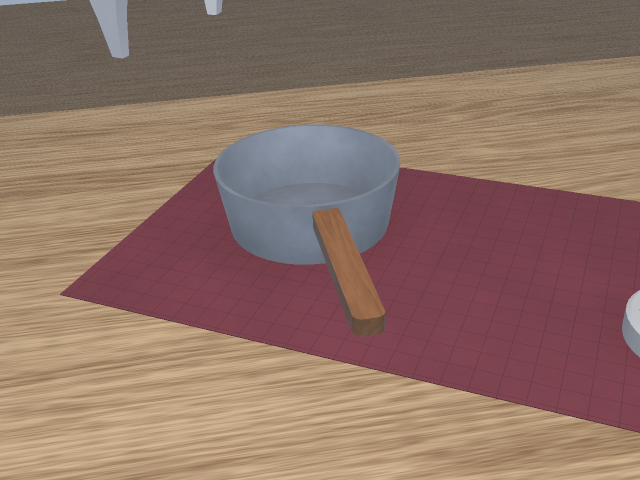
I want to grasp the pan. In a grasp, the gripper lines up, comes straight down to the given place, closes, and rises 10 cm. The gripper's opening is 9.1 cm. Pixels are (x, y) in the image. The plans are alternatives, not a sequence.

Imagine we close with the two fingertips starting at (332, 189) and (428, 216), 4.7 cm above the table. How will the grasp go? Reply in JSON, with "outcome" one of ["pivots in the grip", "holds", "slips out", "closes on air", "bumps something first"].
{"outcome": "pivots in the grip"}

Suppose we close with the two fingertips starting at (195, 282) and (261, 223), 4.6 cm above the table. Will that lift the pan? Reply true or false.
false
